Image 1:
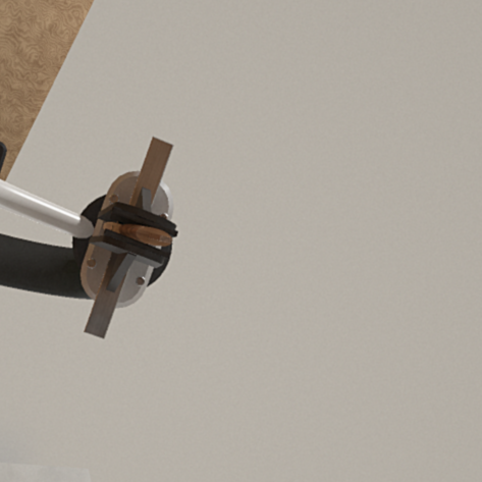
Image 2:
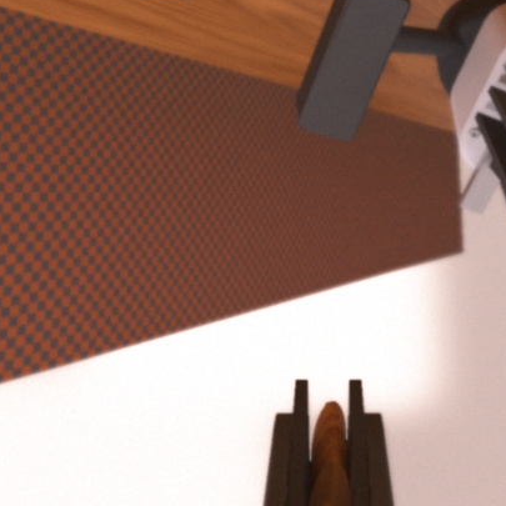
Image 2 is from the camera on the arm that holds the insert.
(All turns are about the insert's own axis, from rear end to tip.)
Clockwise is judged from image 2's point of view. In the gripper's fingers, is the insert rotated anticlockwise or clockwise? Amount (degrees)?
Clockwise, 7°
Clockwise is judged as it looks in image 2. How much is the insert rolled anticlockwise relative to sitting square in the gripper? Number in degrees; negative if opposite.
-7
